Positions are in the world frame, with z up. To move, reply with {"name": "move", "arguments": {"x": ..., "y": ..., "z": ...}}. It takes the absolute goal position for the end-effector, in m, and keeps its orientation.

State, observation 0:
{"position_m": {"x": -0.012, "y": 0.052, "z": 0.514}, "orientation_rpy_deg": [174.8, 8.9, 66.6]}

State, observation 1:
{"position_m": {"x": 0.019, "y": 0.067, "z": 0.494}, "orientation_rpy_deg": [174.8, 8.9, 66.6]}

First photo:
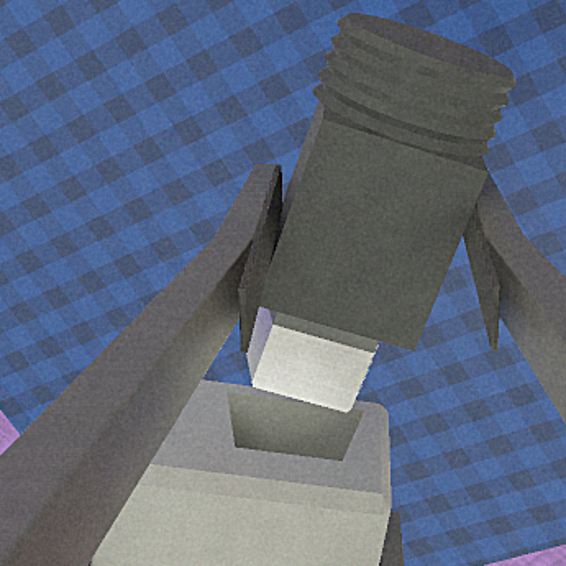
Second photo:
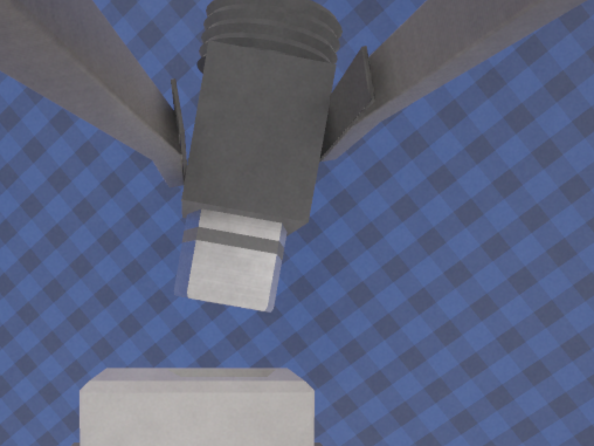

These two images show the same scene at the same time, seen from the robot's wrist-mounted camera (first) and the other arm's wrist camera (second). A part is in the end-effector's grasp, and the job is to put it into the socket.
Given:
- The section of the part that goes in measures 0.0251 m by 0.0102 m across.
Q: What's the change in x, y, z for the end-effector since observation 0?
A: {"x": 0.031, "y": 0.015, "z": -0.020}

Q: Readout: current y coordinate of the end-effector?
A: 0.067
